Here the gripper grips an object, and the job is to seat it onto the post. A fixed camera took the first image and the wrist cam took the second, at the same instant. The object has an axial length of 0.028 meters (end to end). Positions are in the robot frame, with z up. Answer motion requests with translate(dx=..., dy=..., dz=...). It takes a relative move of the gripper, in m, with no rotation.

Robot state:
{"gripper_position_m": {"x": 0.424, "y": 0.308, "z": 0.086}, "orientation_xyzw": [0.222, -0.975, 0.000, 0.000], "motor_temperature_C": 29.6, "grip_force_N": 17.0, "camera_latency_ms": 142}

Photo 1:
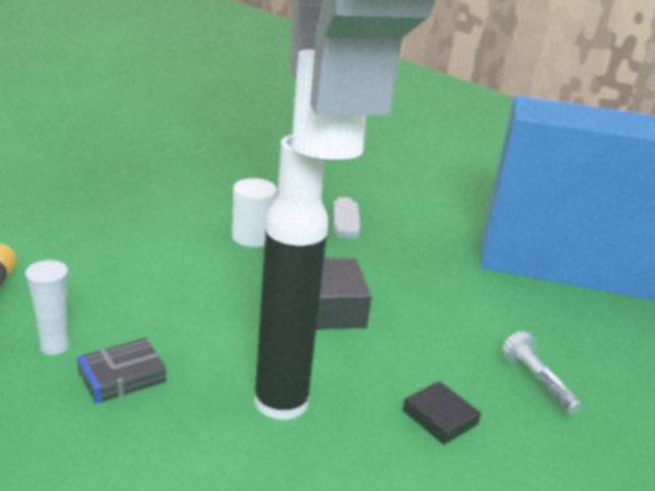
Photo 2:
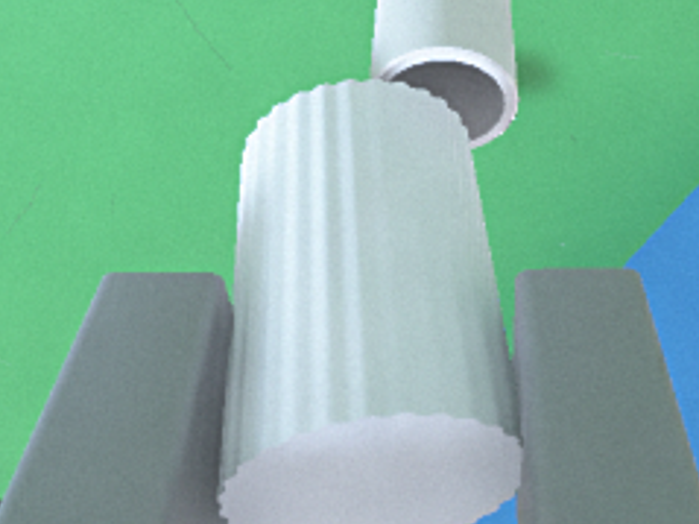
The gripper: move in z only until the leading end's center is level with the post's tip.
translate(dx=0.000, dy=0.000, dz=-0.002)
